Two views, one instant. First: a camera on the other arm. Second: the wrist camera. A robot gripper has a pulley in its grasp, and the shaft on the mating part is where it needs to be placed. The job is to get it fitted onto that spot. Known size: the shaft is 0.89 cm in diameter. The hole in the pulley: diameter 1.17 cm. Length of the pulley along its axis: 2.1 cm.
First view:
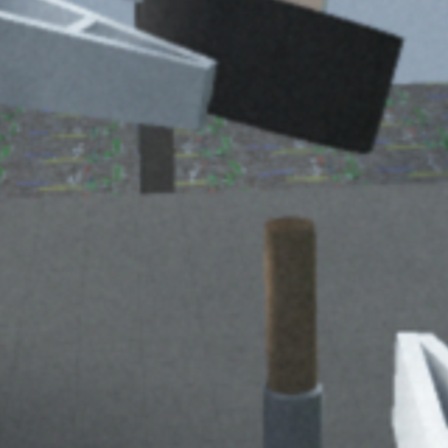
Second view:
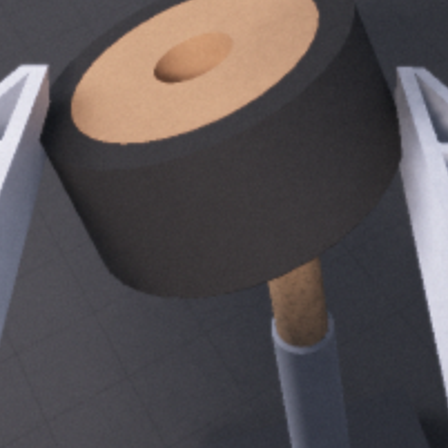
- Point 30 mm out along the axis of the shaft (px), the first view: [287, 53]
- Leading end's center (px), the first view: [244, 117]
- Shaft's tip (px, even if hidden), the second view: [284, 206]
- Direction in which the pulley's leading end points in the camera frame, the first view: [-0.27, 0.96, 0.02]
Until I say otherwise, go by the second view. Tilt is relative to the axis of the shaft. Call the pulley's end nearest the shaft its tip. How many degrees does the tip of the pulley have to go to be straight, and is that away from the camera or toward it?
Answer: 13.9°, away from the camera
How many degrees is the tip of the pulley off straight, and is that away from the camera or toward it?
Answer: 13.9°, toward the camera
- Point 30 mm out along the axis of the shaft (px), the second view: [262, 64]
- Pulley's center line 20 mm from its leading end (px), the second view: [196, 63]
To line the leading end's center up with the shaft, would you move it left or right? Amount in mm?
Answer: Right, 4.4 mm
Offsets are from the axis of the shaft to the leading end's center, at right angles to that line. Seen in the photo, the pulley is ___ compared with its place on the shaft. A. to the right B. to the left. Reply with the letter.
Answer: B
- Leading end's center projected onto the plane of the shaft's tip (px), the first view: [246, 213]
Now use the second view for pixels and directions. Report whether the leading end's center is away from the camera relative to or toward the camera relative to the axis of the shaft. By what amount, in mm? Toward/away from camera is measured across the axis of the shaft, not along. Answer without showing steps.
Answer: Toward, 9.3 mm
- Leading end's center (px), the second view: [249, 179]
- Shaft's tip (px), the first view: [289, 224]
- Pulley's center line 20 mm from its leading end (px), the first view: [275, 9]
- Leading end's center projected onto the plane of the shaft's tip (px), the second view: [263, 260]
